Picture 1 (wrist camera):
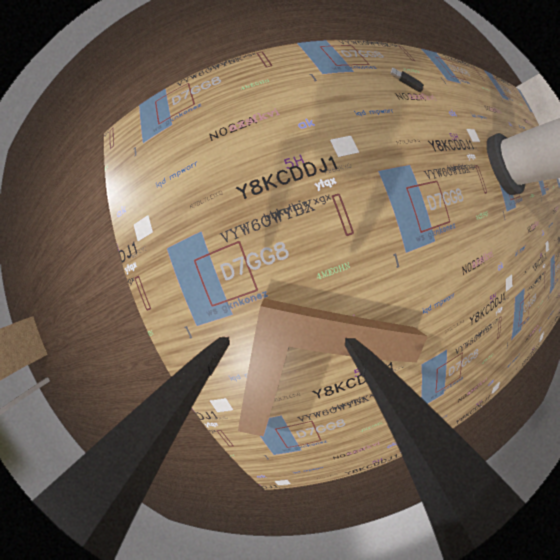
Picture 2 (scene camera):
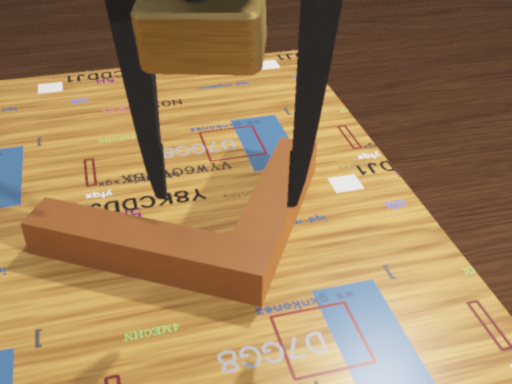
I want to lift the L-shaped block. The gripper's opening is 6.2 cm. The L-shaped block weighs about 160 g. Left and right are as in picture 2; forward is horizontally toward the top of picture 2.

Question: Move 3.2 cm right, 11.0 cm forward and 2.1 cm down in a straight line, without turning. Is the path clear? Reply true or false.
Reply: true
